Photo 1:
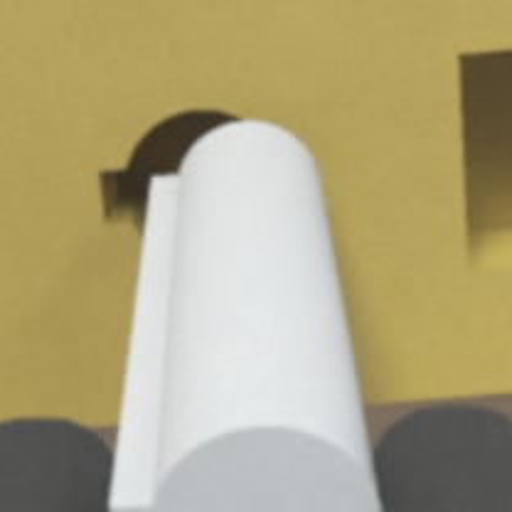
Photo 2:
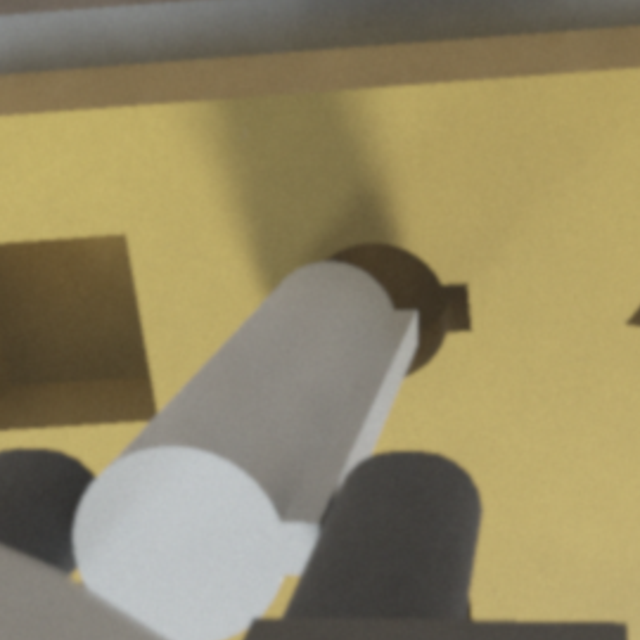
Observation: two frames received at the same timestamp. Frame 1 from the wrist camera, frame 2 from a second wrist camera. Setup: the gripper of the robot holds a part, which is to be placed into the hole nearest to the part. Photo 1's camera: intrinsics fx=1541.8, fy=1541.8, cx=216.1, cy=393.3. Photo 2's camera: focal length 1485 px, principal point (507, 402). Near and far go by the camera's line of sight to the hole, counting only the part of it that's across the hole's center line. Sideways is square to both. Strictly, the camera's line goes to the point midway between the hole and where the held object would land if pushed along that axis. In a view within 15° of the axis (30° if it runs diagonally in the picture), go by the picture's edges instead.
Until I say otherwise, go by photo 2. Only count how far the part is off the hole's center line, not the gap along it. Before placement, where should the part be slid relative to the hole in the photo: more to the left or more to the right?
It should be slid more to the right.

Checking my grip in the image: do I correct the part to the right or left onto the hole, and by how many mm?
Right, 5.2 mm

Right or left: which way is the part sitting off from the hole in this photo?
left

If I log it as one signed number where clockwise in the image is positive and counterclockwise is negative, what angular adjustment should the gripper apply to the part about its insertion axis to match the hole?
-4°

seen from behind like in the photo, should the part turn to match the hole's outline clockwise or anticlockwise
anticlockwise

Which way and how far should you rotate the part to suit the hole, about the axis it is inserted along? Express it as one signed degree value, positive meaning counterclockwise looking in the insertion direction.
+4°

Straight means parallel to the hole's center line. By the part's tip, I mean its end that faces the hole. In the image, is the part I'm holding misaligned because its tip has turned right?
Yes

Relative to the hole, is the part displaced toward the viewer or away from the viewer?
Away from the viewer

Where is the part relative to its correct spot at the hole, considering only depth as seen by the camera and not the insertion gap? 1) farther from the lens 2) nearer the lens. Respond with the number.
1

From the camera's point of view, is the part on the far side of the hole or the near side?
The far side

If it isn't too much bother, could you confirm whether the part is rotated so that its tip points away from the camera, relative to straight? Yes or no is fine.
Yes

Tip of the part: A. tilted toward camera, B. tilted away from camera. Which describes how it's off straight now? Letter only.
B
